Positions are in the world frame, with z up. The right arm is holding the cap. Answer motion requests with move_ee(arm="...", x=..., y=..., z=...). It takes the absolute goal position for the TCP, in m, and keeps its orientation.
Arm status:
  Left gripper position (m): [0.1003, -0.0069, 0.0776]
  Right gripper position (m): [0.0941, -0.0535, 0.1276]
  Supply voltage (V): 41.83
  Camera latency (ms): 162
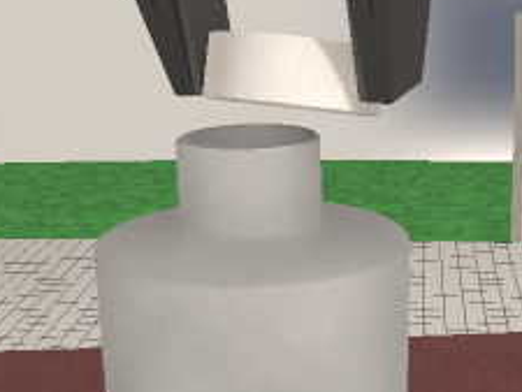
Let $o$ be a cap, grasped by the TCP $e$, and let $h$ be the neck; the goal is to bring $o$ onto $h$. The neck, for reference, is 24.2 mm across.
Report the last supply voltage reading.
41.83 V

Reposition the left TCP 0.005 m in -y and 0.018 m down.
move_ee(arm="left", x=0.1003, y=-0.0119, z=0.0596)
